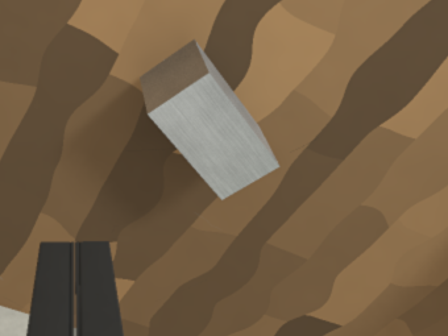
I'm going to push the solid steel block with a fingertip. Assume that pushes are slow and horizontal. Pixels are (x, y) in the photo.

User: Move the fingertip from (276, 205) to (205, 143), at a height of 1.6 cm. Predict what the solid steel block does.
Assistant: It slides, and turns clockwise by about 20° (seen from above).
